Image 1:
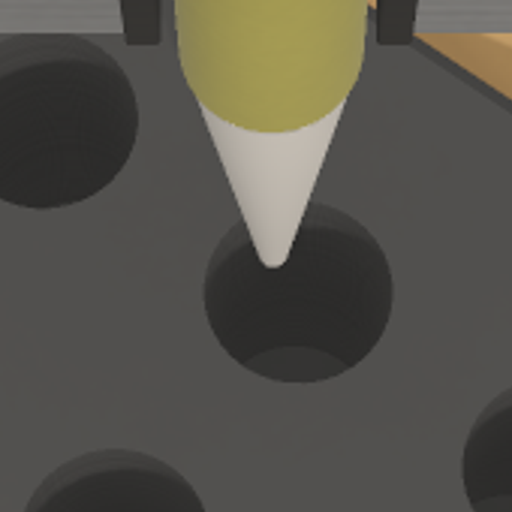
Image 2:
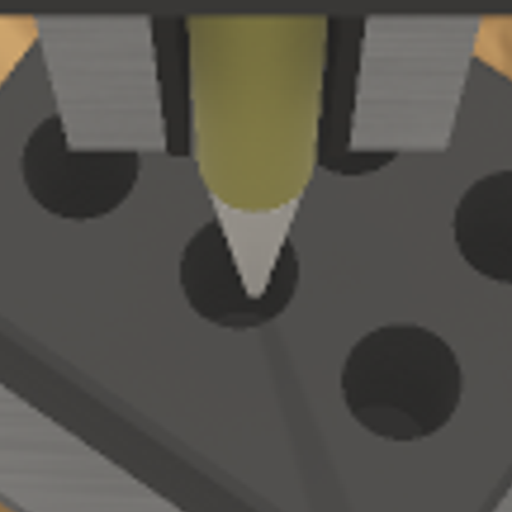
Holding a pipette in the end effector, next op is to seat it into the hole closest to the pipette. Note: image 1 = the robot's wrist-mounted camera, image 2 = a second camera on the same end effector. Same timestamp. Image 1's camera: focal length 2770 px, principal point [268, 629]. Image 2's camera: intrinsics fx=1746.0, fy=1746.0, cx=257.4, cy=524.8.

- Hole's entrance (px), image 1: [298, 291]
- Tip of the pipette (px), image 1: [273, 253]
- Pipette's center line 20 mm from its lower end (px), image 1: [272, 140]
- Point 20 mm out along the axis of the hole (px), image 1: [301, 184]
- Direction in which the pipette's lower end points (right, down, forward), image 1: [0.00, 0.18, 0.98]
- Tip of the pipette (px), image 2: [255, 288]
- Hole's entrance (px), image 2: [239, 271]
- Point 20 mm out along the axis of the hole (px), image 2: [237, 198]
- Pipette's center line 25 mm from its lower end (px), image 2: [255, 196]
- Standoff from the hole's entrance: 1.1 mm
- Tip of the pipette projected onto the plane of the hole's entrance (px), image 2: [255, 291]
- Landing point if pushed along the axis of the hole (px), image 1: [273, 259]
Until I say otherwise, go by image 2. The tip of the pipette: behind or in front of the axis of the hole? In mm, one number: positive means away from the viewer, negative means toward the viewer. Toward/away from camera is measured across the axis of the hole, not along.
-2.2
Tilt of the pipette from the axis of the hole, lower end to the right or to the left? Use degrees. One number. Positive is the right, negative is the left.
0
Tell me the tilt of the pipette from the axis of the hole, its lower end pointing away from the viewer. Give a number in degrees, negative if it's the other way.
0
